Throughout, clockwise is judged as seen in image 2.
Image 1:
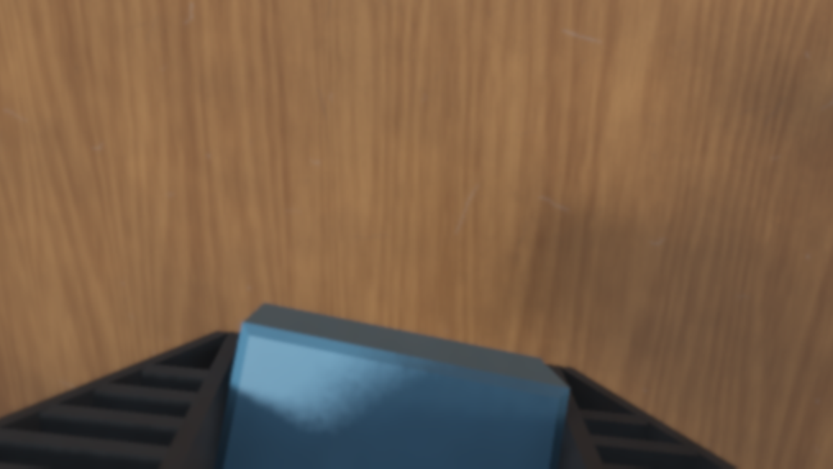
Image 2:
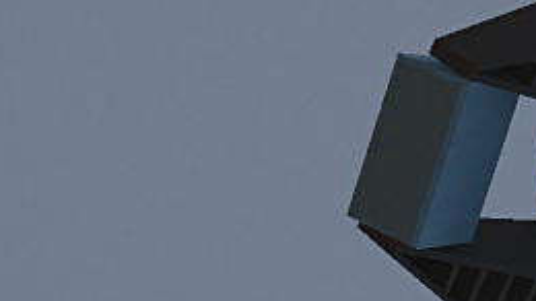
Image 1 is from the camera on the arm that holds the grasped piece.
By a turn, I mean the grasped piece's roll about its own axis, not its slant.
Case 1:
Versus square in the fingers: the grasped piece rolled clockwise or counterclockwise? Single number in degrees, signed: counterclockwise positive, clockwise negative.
5
